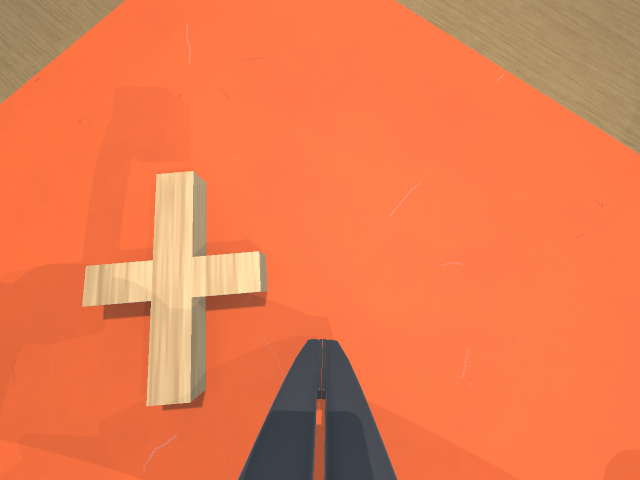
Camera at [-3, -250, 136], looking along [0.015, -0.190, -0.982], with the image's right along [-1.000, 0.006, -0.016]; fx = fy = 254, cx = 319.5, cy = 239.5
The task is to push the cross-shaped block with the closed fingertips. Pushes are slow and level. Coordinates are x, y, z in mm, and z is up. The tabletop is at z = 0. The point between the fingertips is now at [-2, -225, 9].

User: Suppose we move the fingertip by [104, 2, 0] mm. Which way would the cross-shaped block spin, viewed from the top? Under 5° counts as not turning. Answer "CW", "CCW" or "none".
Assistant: CW
